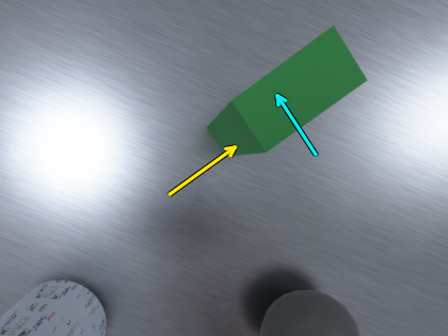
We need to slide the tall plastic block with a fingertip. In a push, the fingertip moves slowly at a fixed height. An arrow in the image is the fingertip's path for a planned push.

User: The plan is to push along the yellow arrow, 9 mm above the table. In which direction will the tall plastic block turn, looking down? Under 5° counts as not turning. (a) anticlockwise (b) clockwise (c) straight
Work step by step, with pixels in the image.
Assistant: The push goes from [169, 194] to [234, 147].
In the image, it goes mostly right.
The center of mass is at [263, 110]. Projected to the push's height, it's at [246, 120].
The push's line passes below the center of mass.
Pushing right, below the center of mass, turns it counterclockwise.
Answer: a
